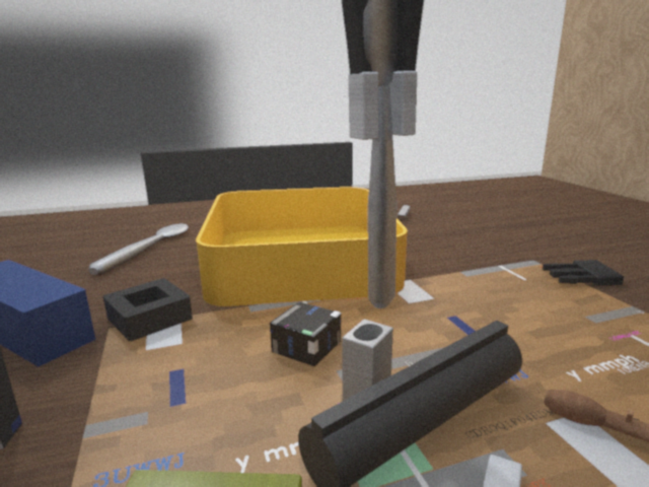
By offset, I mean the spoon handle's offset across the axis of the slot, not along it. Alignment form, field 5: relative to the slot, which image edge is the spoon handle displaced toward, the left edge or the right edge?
Right edge

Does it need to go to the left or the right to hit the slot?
left

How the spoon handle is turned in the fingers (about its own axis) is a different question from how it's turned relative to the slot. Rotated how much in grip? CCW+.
+26°

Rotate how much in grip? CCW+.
-26°

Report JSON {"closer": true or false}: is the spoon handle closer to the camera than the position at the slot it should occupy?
{"closer": false}

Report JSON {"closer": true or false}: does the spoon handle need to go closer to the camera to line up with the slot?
{"closer": true}

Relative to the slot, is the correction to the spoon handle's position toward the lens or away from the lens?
Toward the lens
